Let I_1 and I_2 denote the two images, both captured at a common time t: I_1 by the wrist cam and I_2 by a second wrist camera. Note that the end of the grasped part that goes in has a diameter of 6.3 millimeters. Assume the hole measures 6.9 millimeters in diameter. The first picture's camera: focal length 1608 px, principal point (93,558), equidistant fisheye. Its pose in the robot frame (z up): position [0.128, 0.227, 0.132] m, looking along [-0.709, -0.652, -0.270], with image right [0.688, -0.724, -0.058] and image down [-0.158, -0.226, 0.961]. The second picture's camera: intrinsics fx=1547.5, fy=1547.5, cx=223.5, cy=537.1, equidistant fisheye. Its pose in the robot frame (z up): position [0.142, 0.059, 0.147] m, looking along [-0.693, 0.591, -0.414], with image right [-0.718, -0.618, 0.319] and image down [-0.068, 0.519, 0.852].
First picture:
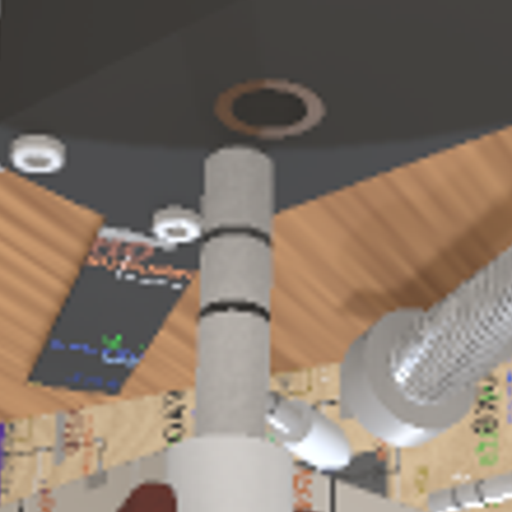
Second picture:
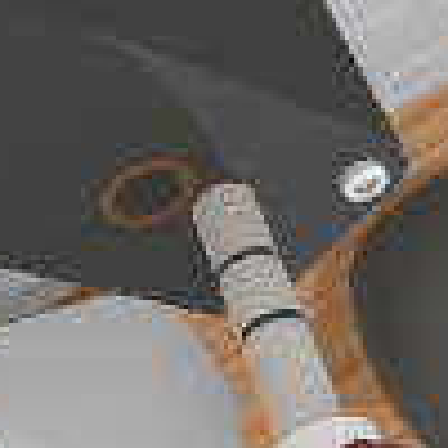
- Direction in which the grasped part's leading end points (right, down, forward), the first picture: [0.06, -0.95, 0.29]
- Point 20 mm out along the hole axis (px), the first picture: (266,309)
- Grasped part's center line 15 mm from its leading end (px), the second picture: (267,317)
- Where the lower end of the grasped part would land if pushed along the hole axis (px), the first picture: (239,145)
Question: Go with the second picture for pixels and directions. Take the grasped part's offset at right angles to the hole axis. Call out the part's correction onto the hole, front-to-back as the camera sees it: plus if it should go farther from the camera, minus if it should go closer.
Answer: -3.2 mm
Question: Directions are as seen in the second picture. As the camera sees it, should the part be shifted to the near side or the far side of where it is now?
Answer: the near side
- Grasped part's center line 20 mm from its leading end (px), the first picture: (233,352)
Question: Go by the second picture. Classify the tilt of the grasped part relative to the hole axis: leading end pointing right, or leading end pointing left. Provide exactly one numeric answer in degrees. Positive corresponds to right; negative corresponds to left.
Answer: 1
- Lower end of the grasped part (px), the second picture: (219,197)
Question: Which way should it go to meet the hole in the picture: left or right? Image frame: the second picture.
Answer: Left
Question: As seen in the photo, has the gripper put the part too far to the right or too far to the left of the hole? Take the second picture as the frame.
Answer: It has put it too far to the right.
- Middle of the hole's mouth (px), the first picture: (269,108)
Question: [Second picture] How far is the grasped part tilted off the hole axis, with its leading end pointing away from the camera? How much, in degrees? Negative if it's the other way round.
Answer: 0
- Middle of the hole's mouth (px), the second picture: (148,193)
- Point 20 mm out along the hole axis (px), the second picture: (213,355)
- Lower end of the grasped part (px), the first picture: (239,157)
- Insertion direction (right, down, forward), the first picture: [0.06, -0.96, 0.27]
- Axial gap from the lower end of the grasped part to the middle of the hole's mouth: 1.4 mm
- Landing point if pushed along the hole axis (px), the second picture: (215,187)
